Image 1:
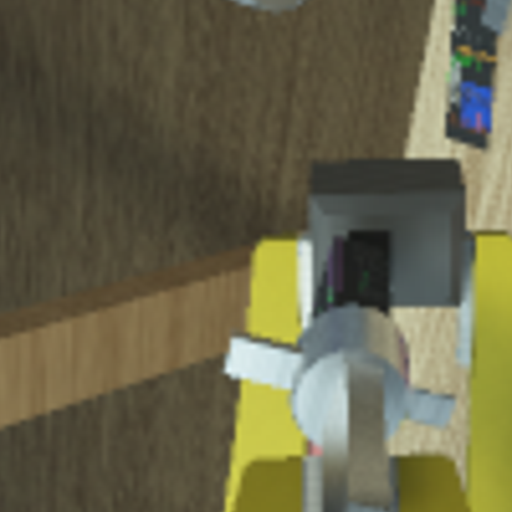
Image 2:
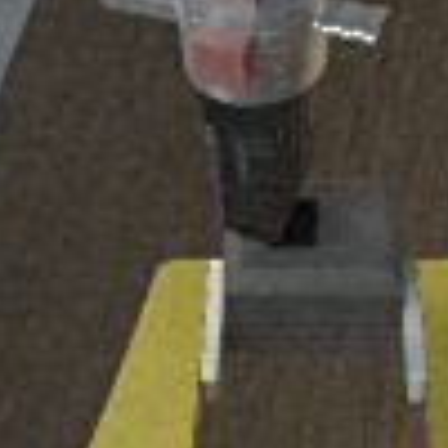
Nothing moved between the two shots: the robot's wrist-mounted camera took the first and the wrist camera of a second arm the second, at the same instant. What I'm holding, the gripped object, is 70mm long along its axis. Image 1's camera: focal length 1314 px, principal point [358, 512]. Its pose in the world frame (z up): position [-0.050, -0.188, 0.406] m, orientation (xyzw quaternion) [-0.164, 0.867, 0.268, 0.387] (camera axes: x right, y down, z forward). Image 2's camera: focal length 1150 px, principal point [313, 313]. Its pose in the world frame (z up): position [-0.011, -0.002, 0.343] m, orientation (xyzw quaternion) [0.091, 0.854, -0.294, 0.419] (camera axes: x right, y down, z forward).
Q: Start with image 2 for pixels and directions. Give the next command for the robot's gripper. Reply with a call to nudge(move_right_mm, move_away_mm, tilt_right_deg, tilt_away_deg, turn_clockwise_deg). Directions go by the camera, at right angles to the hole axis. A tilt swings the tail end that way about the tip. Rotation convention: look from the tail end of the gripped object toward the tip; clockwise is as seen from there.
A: nudge(3.6, 0.6, 0, 0, -17)

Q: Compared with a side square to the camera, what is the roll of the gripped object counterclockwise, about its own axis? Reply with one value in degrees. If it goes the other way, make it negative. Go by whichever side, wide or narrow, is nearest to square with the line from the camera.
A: -21.1

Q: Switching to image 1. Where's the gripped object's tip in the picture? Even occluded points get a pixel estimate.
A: [347, 266]

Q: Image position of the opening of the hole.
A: [370, 258]

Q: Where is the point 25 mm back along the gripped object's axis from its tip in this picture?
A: [349, 346]

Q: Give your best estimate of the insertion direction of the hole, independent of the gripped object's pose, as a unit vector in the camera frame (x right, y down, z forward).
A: [-0.02, -0.59, 0.80]

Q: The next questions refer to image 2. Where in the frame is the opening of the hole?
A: [293, 222]

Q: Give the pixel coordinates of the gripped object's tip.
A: [265, 222]

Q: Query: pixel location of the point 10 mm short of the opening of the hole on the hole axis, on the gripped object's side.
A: [291, 171]

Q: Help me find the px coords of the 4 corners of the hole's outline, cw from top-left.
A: [271, 198], [315, 198], [315, 247], [269, 247]

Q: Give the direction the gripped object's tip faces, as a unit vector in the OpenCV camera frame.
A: [0.00, 0.58, 0.81]

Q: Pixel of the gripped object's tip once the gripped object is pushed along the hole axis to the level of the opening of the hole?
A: [265, 227]

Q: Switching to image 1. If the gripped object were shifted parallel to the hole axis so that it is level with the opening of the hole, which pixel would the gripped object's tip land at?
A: [347, 263]
